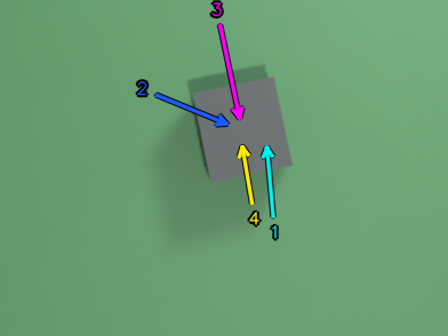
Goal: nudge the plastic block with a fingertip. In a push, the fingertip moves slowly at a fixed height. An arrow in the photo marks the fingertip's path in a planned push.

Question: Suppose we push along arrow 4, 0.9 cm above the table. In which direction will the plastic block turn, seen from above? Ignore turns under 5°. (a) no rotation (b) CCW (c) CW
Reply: a
